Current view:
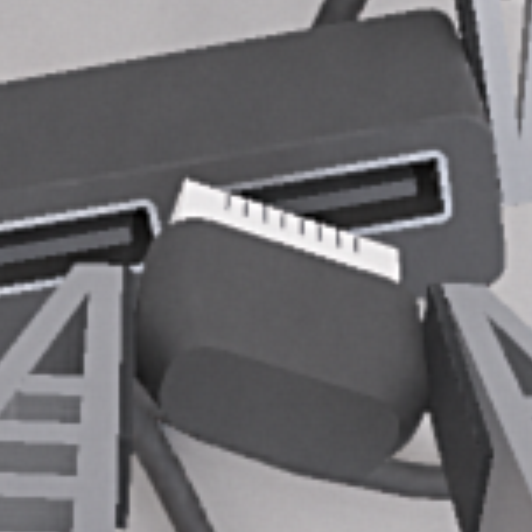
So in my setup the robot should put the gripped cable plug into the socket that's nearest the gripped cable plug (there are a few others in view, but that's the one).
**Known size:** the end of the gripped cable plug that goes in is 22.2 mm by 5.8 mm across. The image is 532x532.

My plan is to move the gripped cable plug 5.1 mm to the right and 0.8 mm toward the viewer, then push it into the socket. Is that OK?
Not yet. Tilt the gripped cable plug's back end 2.4 degrees to the right, pivoting on its leading end. Twist it 29.3 degrees anticlockwise, as seen from its back end. Then make that move, and push it straight in.
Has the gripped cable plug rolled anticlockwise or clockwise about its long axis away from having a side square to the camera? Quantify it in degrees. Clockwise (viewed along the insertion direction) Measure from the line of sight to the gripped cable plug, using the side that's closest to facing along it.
clockwise, 19.1 degrees
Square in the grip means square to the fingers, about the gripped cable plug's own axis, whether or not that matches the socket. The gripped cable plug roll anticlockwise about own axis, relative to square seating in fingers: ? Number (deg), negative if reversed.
-14.4
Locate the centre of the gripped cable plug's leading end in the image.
(282, 239)
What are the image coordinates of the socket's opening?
(329, 204)
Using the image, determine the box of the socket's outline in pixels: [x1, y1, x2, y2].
[212, 156, 445, 250]
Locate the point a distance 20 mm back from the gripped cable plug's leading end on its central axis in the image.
(280, 339)
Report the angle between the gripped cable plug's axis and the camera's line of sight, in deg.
26.6 degrees
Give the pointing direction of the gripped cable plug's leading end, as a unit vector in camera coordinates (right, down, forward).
[0.02, -0.55, 0.84]
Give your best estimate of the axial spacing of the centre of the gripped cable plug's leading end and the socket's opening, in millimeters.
5.0 mm
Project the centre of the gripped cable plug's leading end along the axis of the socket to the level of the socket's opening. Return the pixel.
(280, 217)
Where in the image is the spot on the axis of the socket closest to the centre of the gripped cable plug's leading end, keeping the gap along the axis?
(332, 225)
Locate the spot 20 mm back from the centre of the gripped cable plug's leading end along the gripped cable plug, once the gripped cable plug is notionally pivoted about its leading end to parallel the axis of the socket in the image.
(289, 338)
